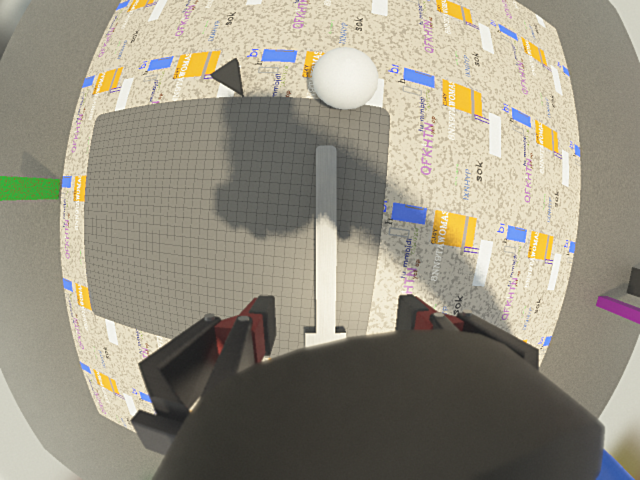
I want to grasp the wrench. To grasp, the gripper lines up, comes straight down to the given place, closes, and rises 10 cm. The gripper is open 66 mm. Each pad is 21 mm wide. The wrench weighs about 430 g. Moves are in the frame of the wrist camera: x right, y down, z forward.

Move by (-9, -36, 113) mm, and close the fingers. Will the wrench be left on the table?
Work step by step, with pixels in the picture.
Open fingertips: (286, 245) and (354, 245)
Their height above the table: 2 mm
Way in: clear.
The fingers overlap it by 9 mm from their tips.
Width at the pads: 19 mm
Once gripped, the pads press on it head-on.
Weight: about 430 g
Center of mass: (325, 276), 30 mm horizontally from the middle of where it's gripped
The pads can hold that.
Answer: No.
